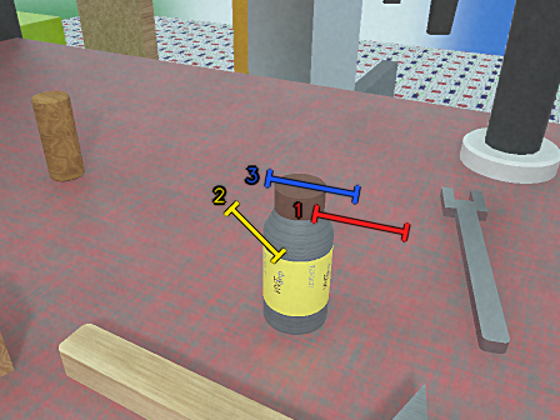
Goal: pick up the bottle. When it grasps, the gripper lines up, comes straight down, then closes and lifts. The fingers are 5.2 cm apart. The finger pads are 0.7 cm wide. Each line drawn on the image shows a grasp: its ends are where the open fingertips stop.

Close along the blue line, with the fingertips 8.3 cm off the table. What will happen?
It slips out as the fingers close.
